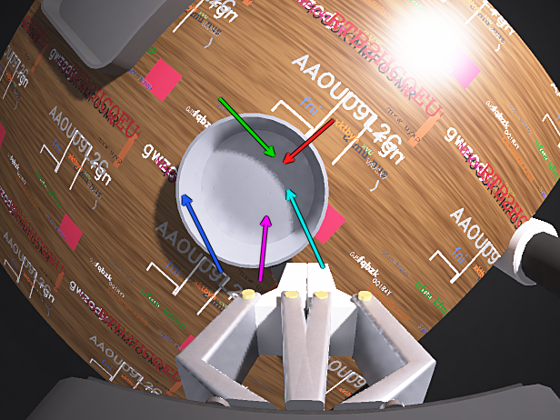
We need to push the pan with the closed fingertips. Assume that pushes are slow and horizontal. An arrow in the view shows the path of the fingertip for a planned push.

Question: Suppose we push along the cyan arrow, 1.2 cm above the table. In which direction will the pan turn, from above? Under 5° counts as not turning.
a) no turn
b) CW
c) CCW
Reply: c

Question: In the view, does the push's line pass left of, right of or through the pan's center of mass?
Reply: Right of it

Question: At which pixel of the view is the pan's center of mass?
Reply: (256, 196)

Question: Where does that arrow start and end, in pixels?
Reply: From (323, 267) to (288, 191)
